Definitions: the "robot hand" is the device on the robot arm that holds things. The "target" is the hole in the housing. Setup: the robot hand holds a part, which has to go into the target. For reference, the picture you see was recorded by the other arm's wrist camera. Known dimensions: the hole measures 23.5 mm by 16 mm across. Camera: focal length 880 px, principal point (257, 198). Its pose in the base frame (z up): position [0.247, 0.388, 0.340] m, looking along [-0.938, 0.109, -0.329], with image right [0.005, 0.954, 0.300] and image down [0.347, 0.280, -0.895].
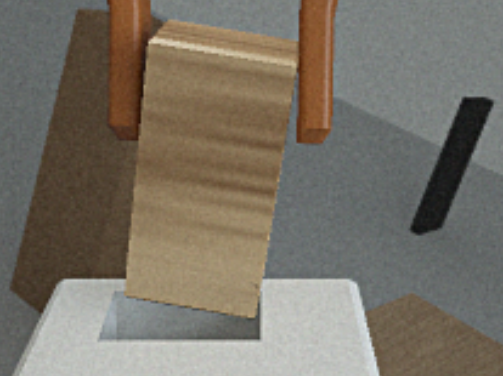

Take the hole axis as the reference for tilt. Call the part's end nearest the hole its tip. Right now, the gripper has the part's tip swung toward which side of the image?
Left
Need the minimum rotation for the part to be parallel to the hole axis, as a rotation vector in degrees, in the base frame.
[8, -4, -1]
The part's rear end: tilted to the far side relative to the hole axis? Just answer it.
No
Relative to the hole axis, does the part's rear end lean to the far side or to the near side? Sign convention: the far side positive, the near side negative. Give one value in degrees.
-4.7
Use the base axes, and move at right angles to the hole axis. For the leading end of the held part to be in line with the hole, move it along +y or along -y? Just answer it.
-y
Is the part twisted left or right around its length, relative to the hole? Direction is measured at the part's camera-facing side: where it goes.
Left
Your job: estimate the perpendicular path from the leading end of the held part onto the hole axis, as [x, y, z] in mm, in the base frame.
[4.2, -1.5, -0.5]
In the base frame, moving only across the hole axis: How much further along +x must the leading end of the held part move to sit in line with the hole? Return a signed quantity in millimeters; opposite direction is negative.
4.2
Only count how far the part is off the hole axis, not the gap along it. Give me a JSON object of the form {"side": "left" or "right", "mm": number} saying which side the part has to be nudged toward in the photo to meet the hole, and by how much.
{"side": "left", "mm": 1.9}
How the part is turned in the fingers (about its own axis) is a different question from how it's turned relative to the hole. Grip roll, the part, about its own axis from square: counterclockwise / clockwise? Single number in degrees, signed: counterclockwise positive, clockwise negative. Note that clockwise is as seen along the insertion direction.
-0.4
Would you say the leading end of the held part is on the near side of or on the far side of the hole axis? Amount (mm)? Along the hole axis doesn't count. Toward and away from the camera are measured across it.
Far side, 4.1 mm
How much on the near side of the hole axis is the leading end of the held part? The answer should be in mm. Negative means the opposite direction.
-4.1
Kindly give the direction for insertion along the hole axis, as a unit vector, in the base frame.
[0.00, 0.30, -0.95]
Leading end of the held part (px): (195, 290)
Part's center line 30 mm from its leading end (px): (219, 107)
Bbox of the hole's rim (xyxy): [97, 291, 261, 341]
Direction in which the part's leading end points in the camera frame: [-0.14, 0.90, 0.41]
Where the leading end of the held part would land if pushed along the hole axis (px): (195, 302)
